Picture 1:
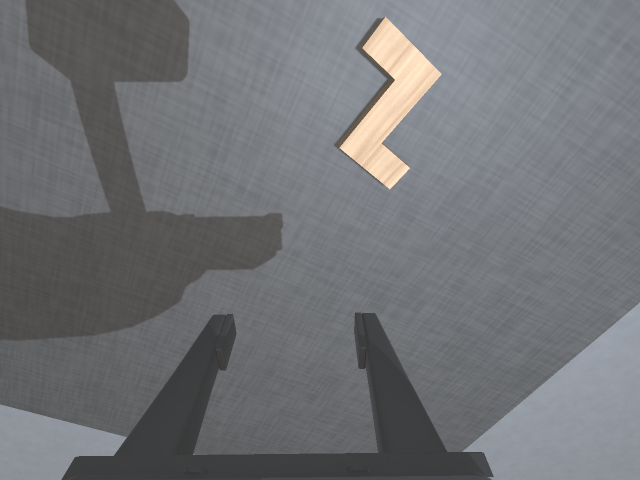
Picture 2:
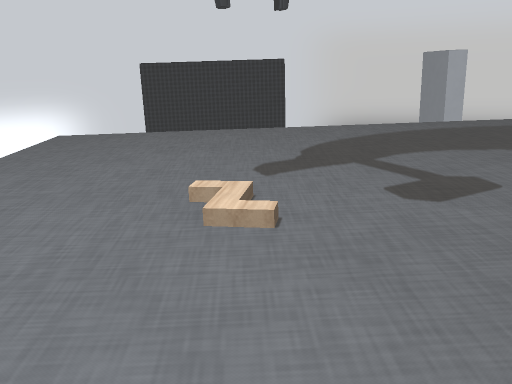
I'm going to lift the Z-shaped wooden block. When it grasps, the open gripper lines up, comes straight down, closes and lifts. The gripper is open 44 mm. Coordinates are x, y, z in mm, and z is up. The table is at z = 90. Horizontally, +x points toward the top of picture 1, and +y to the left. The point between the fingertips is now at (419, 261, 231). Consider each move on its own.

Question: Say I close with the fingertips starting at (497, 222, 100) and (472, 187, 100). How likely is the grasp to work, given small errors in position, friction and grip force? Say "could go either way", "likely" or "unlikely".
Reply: could go either way

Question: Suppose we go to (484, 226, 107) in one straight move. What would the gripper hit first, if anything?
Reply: Nothing

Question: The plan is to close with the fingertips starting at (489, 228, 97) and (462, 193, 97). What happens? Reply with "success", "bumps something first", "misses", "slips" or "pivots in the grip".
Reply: success

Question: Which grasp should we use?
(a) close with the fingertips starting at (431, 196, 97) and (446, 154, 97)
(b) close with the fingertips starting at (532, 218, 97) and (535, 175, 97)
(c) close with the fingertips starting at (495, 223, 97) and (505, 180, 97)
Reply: (c)

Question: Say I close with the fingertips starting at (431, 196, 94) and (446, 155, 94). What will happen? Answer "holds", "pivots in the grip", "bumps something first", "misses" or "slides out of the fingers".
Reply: bumps something first

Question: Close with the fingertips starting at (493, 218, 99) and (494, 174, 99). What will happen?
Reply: It's held firmly, and lifts cleanly.

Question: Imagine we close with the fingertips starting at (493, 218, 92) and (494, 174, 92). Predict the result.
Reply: It's held firmly, and lifts cleanly.
